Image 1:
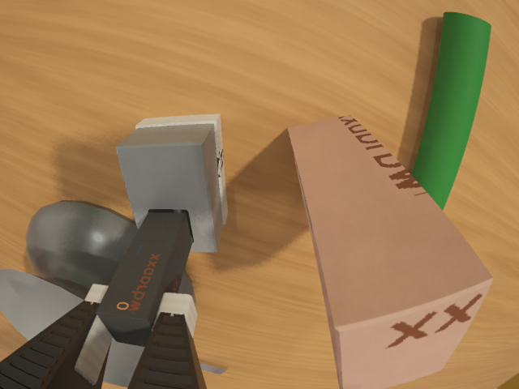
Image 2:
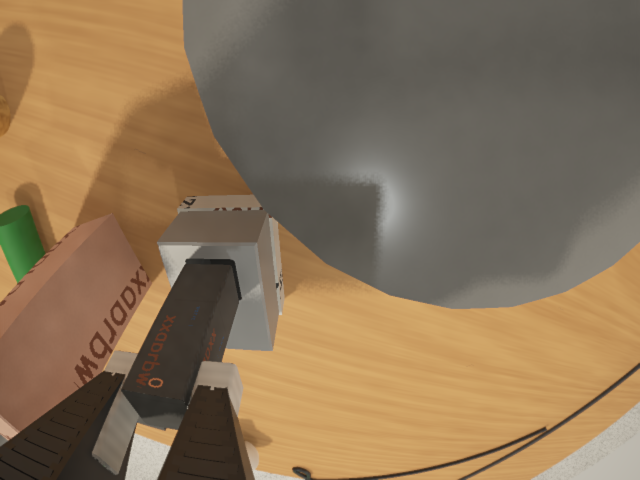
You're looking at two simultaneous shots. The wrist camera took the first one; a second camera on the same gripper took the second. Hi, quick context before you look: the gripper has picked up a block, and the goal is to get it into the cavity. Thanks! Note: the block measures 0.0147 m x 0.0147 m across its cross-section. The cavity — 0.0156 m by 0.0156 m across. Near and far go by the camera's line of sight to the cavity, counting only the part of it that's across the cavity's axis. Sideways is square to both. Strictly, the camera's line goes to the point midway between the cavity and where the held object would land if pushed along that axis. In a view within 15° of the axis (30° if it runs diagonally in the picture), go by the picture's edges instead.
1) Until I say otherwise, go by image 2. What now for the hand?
It's lined up and straight, so guide it straight in.
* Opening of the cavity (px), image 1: (171, 226)
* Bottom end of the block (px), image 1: (170, 229)
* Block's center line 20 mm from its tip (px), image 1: (153, 268)
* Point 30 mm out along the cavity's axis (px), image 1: (146, 289)
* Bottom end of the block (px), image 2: (211, 284)
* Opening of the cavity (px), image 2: (213, 280)
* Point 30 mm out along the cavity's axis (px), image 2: (181, 358)
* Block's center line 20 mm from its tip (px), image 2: (191, 334)
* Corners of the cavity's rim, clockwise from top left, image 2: (184, 258), (234, 259), (242, 300), (195, 298)
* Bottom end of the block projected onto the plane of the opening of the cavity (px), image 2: (213, 280)
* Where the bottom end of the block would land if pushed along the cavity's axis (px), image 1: (171, 226)
